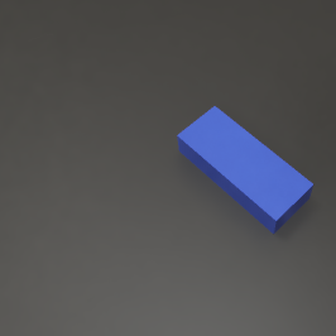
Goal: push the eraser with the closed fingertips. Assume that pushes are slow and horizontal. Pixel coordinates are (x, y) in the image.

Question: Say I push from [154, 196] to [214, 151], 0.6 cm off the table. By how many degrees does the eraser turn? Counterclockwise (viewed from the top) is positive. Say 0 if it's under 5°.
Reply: -25
